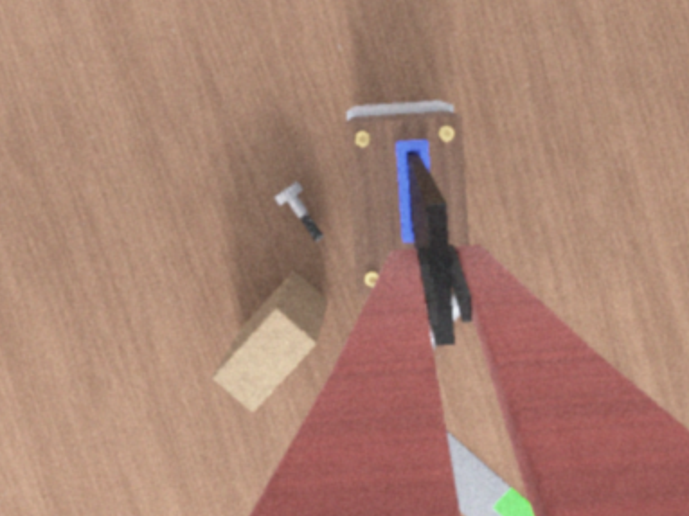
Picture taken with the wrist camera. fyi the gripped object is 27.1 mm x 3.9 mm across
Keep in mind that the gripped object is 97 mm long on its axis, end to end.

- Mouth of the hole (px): (415, 191)
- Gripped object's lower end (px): (416, 197)
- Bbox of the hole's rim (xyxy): [406, 150, 424, 232]
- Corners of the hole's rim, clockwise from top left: (406, 150), (419, 150), (424, 231), (411, 232)
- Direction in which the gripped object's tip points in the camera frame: [-0.03, -0.08, 1.00]
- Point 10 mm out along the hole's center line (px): (416, 196)

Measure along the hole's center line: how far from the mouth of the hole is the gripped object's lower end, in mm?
Hard to tell from nearly end-on: about 6 to 32 mm. A side view would settle it.
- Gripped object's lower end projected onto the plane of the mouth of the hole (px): (415, 192)

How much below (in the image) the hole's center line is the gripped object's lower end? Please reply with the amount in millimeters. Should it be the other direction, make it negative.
0.1

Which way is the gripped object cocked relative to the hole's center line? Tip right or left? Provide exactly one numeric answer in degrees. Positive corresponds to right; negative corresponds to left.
0
